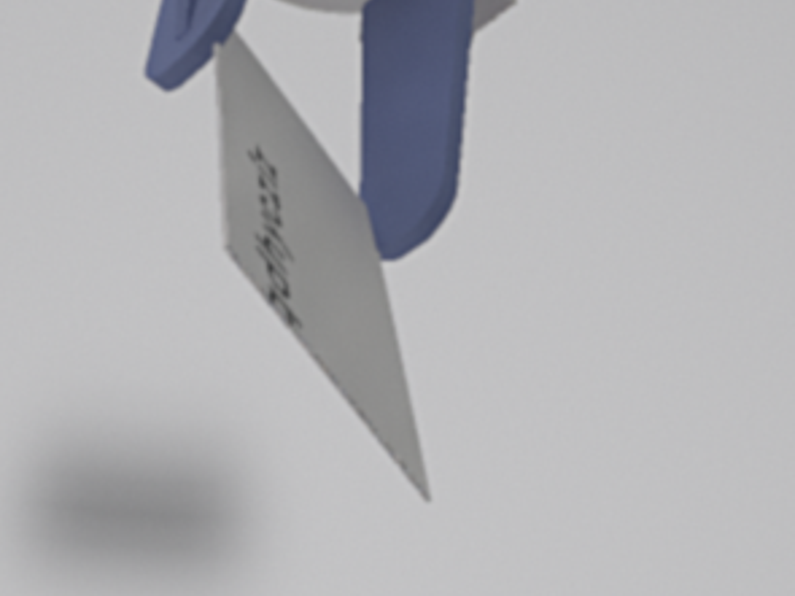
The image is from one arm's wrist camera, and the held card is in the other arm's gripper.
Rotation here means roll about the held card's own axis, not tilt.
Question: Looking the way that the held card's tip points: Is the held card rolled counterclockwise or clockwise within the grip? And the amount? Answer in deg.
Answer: counterclockwise, 14°

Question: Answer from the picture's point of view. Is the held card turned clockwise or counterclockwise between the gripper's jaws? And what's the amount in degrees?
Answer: clockwise, 14°

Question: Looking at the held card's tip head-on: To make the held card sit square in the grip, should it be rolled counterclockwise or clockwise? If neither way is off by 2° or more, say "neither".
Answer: counterclockwise

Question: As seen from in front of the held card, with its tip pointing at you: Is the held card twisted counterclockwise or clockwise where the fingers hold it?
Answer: clockwise
